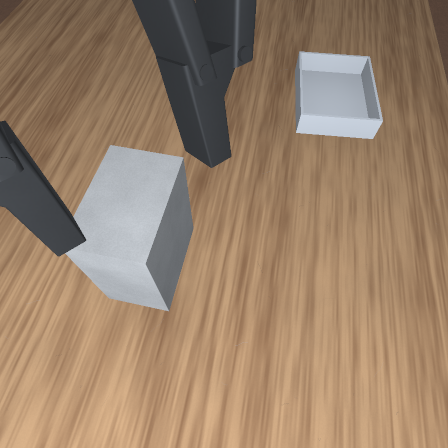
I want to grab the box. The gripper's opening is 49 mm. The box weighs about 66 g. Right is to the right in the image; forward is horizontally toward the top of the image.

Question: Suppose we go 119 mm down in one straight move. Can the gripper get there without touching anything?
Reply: No.
